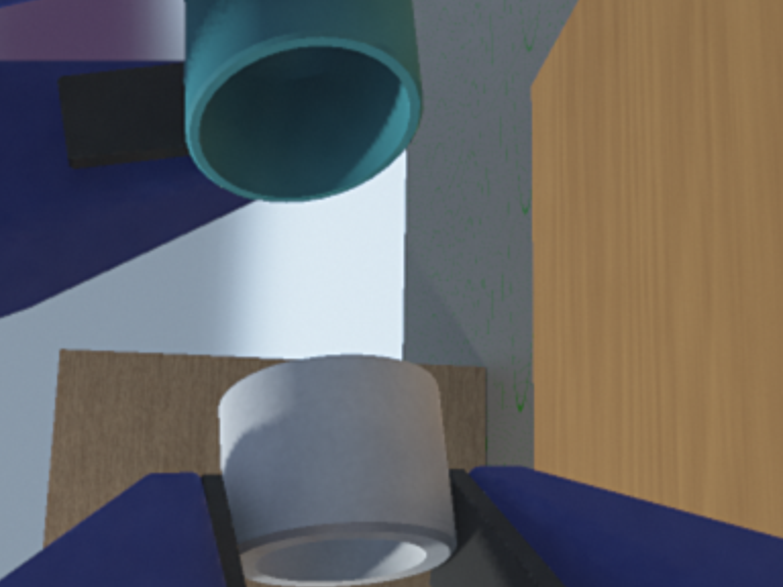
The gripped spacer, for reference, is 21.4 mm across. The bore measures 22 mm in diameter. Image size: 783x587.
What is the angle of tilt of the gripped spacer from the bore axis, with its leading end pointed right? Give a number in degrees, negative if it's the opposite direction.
-0.7
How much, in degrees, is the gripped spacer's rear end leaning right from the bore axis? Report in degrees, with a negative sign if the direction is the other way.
0.7
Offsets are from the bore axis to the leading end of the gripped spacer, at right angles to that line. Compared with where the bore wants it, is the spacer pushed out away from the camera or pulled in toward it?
Pushed out
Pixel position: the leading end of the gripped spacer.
(326, 404)
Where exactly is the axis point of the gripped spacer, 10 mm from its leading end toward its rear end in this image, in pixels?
(333, 499)
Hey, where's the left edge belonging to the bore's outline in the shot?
(199, 144)
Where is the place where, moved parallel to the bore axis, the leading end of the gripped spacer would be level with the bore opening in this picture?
(310, 157)
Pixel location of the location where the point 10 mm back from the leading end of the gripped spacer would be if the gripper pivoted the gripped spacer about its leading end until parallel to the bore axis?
(332, 499)
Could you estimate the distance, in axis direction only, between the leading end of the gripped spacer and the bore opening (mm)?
30.0
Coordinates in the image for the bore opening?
(302, 129)
